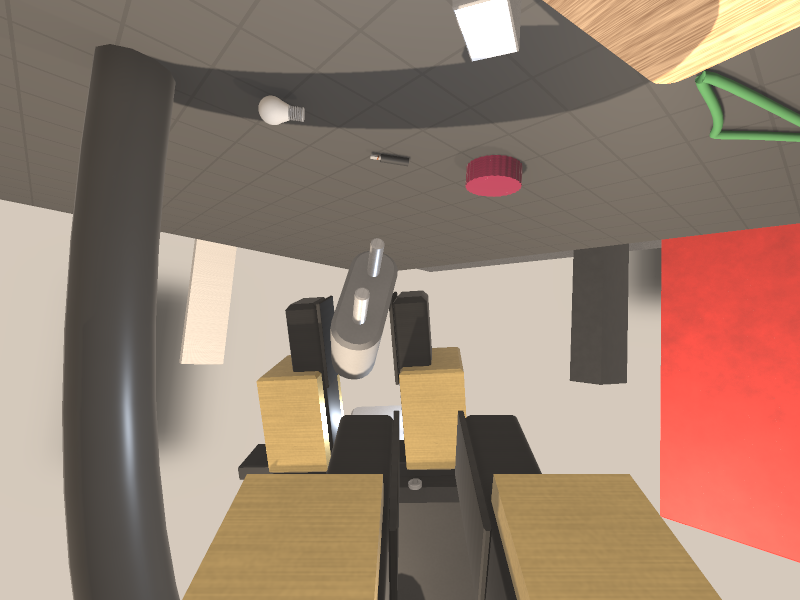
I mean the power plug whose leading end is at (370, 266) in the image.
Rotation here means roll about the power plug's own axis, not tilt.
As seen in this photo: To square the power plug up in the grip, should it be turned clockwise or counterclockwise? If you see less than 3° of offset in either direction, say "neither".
counterclockwise
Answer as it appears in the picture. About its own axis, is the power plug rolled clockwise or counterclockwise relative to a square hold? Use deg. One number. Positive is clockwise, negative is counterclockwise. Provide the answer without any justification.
12.1
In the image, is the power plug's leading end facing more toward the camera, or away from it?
toward
